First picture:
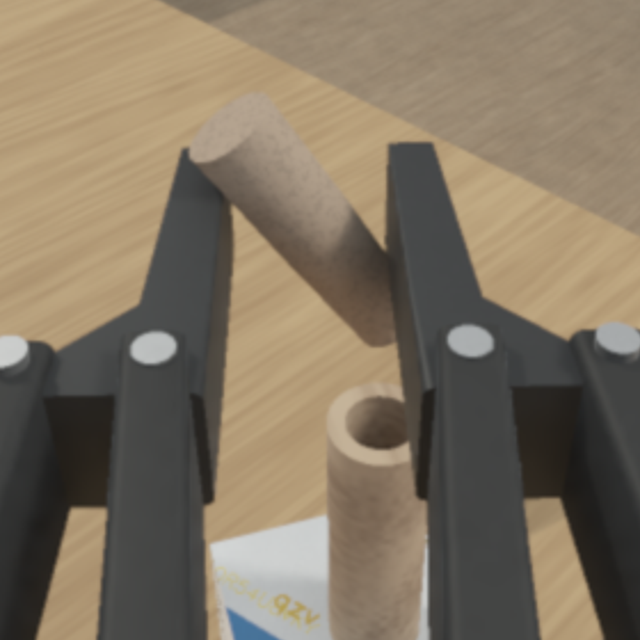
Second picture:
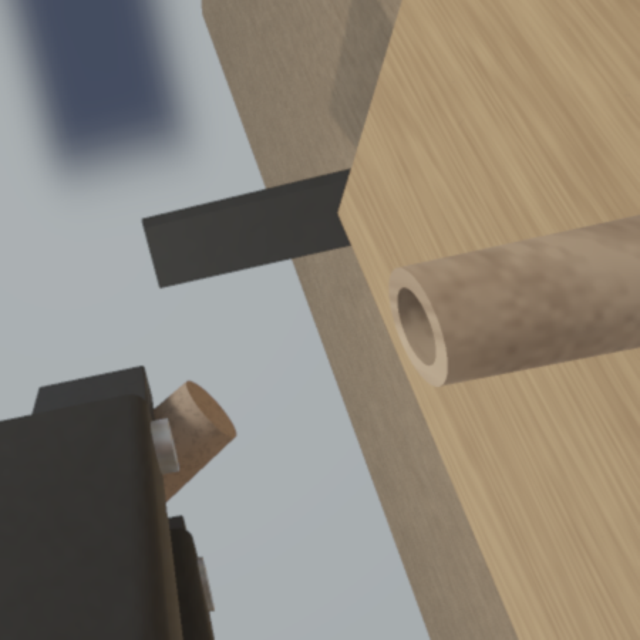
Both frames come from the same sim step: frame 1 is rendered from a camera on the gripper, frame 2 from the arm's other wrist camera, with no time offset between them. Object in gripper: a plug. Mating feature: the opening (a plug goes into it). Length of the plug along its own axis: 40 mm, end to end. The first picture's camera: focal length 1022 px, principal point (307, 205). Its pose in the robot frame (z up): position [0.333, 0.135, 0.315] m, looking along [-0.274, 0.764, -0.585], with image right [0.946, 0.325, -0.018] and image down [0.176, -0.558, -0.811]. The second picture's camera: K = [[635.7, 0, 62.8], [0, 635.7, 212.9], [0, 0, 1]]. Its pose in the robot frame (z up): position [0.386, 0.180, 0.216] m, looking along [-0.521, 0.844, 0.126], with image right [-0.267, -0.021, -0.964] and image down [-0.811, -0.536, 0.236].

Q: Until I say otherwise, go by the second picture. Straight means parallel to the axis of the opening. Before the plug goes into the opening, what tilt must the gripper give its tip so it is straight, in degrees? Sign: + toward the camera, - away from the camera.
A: -18°
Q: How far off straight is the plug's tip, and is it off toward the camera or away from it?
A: 18°, toward the camera
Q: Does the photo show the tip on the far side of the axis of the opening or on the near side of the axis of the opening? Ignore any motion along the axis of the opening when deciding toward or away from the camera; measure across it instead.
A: Near side
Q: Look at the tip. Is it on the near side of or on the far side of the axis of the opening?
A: Near side
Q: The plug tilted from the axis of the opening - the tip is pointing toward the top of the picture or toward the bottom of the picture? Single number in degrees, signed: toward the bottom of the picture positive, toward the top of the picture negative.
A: -28
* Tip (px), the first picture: (390, 319)
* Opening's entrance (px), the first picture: (380, 422)
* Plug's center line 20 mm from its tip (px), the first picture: (315, 229)
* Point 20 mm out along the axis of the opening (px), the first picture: (383, 338)
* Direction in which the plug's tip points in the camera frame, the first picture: [0.56, 0.67, 0.49]
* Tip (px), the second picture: (211, 408)
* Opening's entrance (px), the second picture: (415, 326)
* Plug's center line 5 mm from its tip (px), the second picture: (187, 429)
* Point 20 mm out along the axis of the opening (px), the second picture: (289, 352)
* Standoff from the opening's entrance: 3.49 cm
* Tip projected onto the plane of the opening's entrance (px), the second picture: (453, 360)
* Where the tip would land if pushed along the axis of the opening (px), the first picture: (384, 475)
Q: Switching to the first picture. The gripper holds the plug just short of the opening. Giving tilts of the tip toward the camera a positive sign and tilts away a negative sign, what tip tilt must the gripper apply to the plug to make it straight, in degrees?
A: +4°
